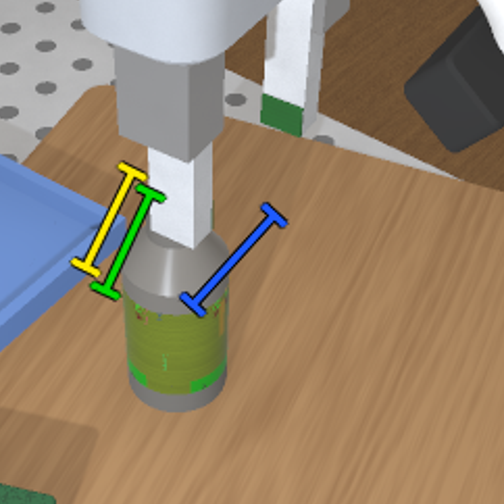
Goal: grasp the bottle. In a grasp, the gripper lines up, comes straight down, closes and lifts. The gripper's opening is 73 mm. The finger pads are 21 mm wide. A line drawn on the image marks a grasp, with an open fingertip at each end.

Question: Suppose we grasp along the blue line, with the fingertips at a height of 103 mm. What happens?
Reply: The fingers miss it, and close on air.
